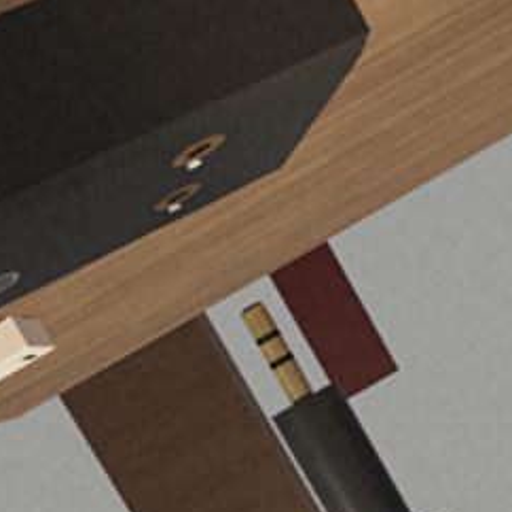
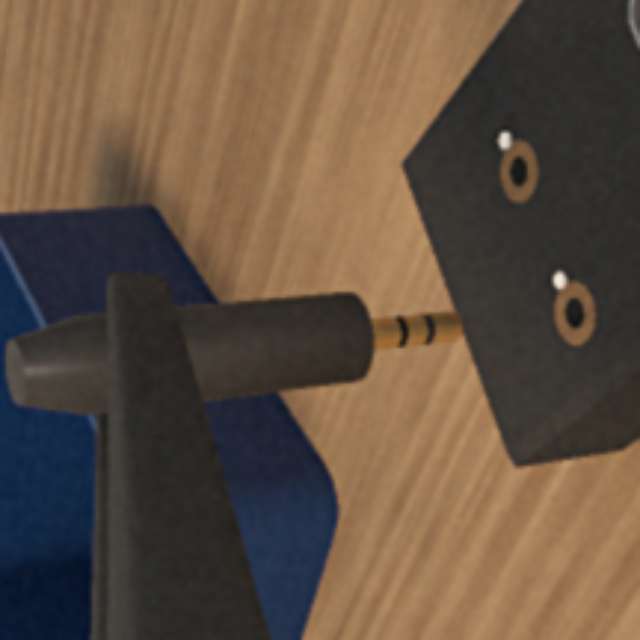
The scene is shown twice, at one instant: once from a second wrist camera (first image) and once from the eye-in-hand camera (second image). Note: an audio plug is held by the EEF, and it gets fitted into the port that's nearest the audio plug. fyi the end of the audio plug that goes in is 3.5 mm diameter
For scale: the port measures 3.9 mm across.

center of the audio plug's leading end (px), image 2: (458, 325)

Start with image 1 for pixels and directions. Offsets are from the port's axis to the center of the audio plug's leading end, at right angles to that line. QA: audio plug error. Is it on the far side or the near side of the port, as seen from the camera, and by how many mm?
Near side, 3.8 mm
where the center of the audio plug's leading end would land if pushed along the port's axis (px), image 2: (604, 310)
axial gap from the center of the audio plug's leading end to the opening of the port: 21.1 mm

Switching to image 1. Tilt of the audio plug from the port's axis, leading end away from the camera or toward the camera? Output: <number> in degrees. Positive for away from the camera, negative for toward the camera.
0
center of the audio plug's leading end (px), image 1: (250, 306)
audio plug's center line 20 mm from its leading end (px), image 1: (326, 438)
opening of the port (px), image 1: (198, 150)

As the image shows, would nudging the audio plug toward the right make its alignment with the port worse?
No

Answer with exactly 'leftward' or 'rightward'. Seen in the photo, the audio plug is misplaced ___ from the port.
leftward
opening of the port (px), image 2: (574, 313)
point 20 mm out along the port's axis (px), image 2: (438, 327)
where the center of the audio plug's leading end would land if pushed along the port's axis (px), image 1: (166, 160)
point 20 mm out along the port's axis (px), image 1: (275, 284)

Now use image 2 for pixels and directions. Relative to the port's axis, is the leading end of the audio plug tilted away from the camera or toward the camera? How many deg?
0°

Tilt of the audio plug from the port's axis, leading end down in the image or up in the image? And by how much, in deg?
0°
